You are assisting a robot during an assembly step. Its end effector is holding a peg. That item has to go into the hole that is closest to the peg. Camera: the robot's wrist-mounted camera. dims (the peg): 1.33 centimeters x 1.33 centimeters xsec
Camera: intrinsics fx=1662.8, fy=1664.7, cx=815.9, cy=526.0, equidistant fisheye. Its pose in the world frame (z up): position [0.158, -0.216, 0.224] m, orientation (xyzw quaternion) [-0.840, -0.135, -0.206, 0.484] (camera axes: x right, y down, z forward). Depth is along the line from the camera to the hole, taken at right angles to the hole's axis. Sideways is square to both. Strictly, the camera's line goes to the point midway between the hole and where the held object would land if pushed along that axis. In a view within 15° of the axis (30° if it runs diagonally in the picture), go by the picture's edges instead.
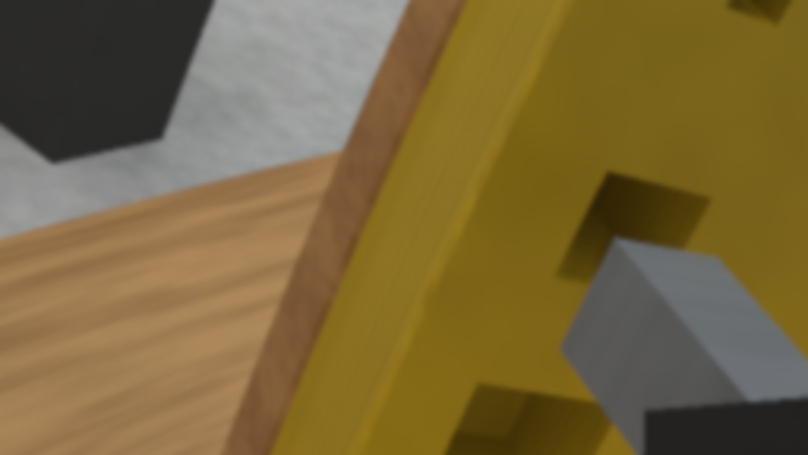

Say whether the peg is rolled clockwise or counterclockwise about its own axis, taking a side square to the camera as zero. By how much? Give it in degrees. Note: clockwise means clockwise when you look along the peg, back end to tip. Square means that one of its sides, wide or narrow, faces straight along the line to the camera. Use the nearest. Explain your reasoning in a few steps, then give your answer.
Across its tip, its midline runs from [610, 354] to [667, 248]
Square to the camera, that would run from [587, 343] to [689, 261]
So it's rolled about 32° counterclockwise
So: counterclockwise, 32 deg

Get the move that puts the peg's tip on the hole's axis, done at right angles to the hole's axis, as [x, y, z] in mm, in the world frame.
[4.7, 3.0, 0.2]

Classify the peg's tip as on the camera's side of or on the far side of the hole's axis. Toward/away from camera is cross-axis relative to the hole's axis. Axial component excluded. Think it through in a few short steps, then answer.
Tip at [638, 302], hole at [632, 237]
Gap along the axis ≈ 14.2 mm
Pushed straight in, it lands at [589, 229]
Its miss has a component of 31.3 px towards the camera
Scale that way ≈ 7.07 px/mm
Offset = 31.3 / 7.07 = 4.4 mm
So: camera's side

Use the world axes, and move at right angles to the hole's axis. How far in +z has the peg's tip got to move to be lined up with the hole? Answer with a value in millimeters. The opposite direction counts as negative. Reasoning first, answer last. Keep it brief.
Move right ≈ 3.4 mm, along [0.48, 0.30, 0.82]
Move away from the camera ≈ 4.4 mm, along [0.69, 0.44, -0.57]
z: 3.4 × 0.82 + 4.4 × -0.57 = 0.3 mm
So: 0.3

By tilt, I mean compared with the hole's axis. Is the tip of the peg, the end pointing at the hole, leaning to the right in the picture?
No

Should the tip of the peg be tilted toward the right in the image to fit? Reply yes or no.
yes

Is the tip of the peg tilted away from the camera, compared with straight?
No

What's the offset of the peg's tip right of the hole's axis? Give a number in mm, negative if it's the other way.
-3.4

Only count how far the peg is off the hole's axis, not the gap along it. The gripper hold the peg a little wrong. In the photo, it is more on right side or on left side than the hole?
Left side

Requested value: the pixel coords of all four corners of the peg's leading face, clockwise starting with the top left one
[614, 238], [716, 257], [660, 360], [558, 348]

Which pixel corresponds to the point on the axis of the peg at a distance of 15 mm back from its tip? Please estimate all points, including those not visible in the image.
[709, 390]

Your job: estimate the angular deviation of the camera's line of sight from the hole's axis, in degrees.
40 deg

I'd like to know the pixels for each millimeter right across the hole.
9.1

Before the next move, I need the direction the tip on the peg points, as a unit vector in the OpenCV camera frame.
[-0.52, -0.65, 0.55]

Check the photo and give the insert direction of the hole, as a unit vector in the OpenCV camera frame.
[-0.45, -0.65, 0.62]

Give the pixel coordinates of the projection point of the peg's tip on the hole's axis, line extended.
[683, 309]

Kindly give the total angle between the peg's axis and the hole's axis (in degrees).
6 deg
